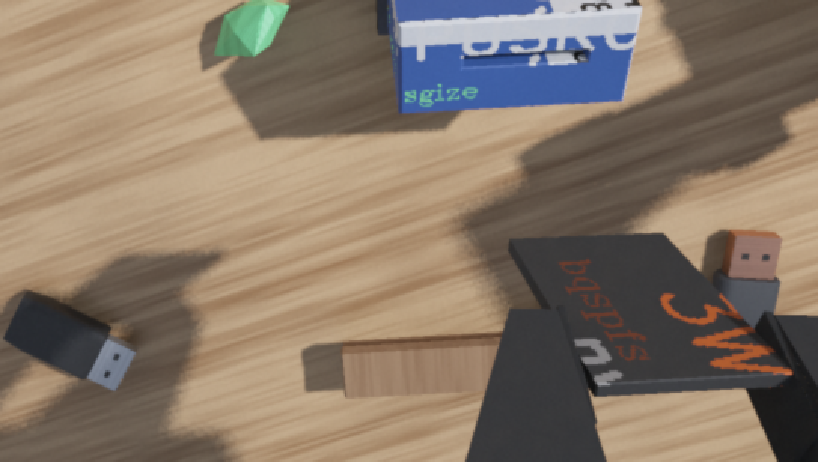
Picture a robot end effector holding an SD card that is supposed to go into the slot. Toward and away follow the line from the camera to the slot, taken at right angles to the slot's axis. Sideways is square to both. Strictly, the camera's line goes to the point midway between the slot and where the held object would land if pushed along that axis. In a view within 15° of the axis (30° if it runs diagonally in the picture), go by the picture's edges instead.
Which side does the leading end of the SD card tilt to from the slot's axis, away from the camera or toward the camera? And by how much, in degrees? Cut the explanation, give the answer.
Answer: away, 13°

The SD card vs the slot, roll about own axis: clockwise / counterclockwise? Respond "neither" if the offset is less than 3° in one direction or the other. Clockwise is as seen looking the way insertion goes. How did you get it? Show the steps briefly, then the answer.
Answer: Across its leading end, its midline runs from [508, 244] to [661, 237]
Matched to the slot, that would run from [507, 251] to [662, 230]
So it's rolled about 6° clockwise
Final answer: clockwise

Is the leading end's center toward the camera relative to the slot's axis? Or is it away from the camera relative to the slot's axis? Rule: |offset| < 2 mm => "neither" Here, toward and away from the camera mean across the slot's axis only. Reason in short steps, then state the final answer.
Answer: Leading end at [585, 240], slot at [525, 58]
Gap along the axis ≈ 51.2 mm
Pushed straight in, it lands at [521, 45]
Its miss has a component of 14.0 px toward the camera
Scale that way ≈ 3.97 px/mm
Offset = 14.0 / 3.97 = 3.5 mm
Final answer: toward

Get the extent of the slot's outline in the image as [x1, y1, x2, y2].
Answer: [463, 49, 589, 68]

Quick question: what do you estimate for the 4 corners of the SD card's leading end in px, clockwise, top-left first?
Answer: [508, 238], [662, 231], [660, 243], [507, 250]

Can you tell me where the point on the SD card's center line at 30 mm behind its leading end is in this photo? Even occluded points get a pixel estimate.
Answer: [686, 374]

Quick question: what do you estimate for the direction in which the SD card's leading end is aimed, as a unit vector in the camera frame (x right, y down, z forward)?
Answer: [-0.10, -0.39, 0.92]

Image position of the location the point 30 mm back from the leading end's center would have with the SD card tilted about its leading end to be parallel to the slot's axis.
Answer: [644, 423]
